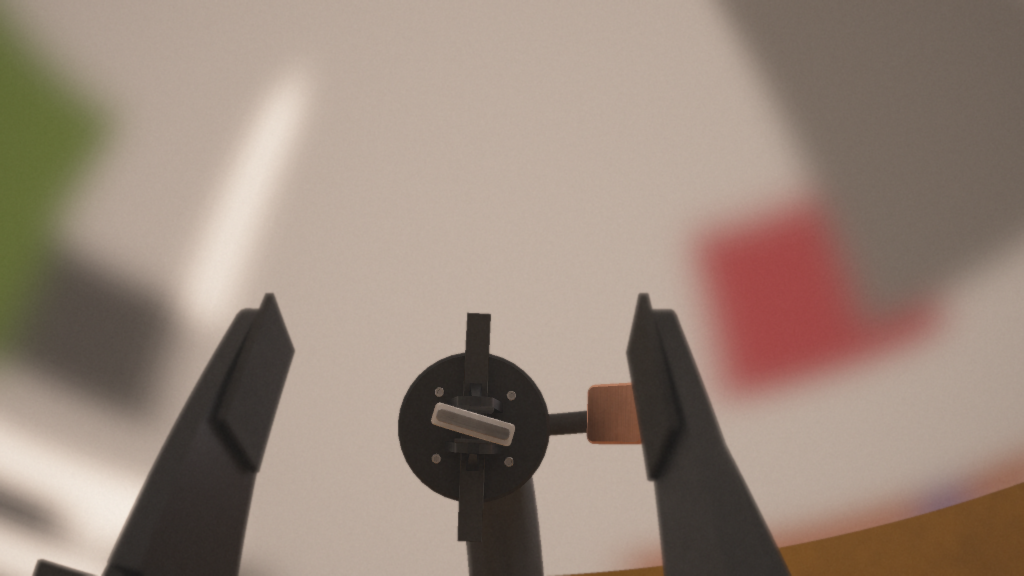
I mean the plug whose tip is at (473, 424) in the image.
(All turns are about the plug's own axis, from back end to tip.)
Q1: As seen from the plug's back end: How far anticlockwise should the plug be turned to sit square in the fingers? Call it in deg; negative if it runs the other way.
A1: -14
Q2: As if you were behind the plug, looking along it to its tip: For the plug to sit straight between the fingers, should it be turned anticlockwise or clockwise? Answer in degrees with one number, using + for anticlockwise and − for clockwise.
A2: -14
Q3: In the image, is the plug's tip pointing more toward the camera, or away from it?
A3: Toward
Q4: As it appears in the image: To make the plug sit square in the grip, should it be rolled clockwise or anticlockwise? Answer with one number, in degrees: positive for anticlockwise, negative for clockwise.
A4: 14
